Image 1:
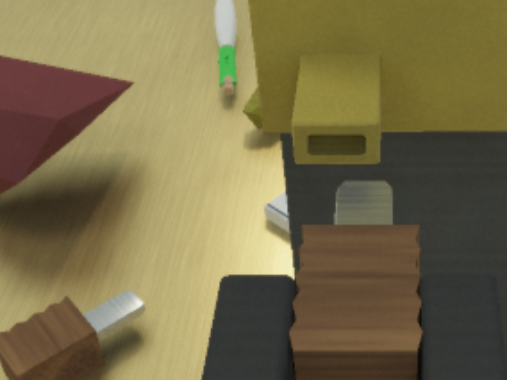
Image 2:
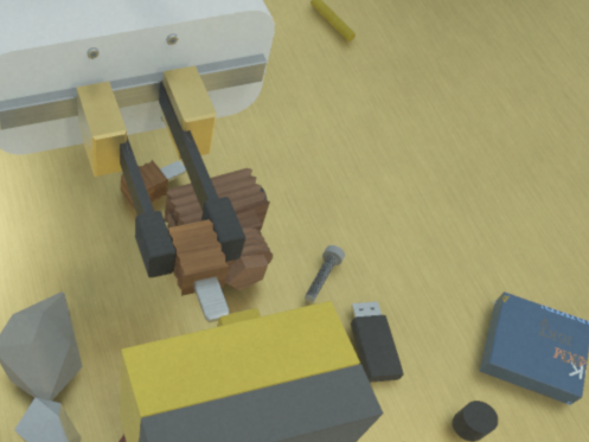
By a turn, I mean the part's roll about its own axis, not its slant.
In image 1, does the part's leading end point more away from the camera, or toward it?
away
